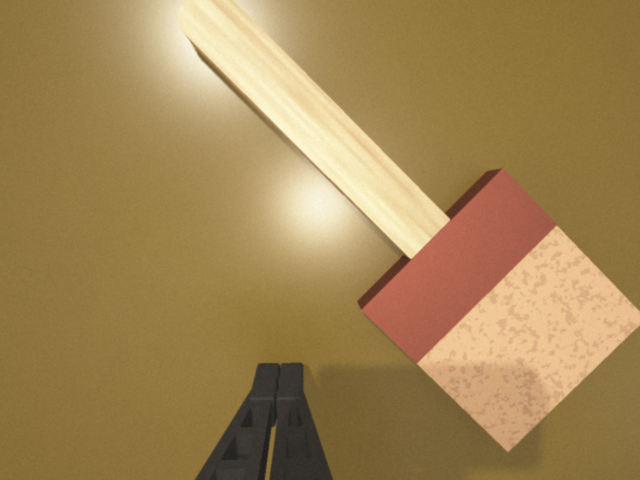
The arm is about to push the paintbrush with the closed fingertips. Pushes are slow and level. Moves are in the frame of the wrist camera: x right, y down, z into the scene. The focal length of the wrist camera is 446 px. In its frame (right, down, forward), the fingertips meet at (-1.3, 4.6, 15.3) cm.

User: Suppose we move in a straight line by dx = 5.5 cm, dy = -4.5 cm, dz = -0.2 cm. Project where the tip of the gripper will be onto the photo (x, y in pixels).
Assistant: (442, 243)

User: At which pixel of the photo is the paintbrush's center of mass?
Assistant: (436, 249)

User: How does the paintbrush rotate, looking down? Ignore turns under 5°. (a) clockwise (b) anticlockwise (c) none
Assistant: c

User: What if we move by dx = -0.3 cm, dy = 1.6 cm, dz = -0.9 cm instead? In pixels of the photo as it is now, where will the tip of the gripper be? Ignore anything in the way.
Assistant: (267, 432)

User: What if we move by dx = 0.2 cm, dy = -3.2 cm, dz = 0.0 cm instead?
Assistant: (287, 283)
